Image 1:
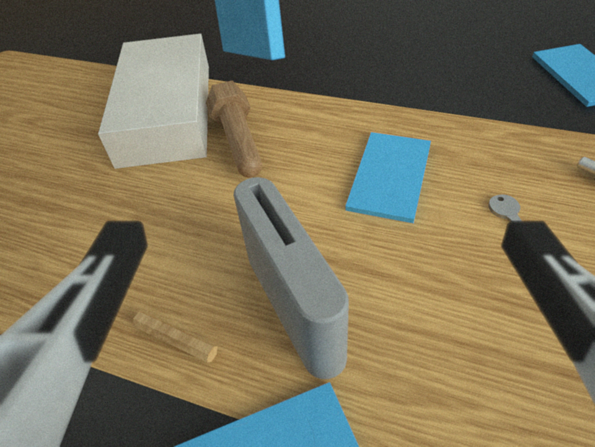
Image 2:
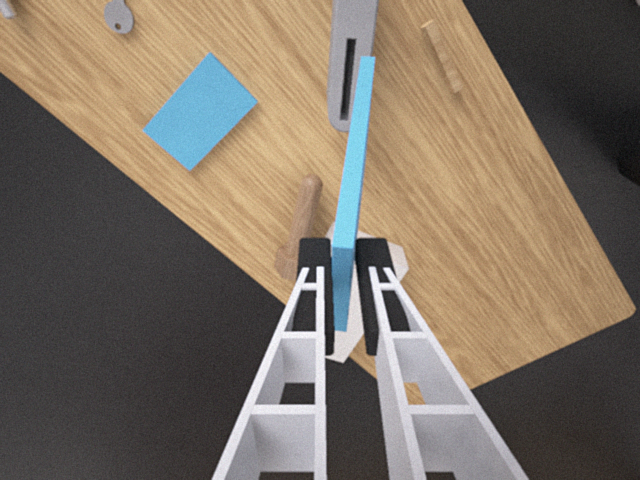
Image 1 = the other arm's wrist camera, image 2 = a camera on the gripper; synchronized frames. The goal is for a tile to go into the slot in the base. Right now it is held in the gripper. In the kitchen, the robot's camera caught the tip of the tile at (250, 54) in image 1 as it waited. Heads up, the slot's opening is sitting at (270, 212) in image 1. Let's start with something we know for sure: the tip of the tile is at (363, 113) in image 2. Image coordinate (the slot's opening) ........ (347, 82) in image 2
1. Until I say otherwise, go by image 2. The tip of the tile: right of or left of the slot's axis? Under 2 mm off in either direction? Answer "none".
none

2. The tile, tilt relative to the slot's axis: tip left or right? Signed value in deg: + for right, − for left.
+8

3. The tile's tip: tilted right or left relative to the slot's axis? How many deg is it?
8° right

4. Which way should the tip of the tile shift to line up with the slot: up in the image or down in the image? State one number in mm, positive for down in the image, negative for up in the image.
+7

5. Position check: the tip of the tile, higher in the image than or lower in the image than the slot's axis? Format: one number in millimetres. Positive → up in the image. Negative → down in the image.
+7

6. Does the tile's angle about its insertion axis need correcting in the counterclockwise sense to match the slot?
No.

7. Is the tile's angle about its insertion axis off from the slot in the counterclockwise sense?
Yes.

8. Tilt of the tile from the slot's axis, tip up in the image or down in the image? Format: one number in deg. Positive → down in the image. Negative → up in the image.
-20

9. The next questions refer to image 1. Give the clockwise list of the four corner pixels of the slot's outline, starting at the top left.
(249, 187), (258, 183), (295, 241), (285, 245)

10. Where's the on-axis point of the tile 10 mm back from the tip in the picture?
(246, 23)

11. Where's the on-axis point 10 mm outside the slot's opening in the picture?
(268, 198)

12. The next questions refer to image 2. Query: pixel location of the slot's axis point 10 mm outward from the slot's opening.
(348, 85)

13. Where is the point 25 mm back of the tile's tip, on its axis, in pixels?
(358, 157)

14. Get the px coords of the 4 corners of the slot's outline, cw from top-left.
(347, 38), (356, 39), (348, 121), (339, 120)

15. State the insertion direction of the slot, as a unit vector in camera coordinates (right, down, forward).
[0.00, -0.55, 0.83]

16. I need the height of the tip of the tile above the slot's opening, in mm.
87

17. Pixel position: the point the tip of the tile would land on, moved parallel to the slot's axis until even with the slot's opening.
(349, 69)

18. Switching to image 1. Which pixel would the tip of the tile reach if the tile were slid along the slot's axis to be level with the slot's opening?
(275, 221)
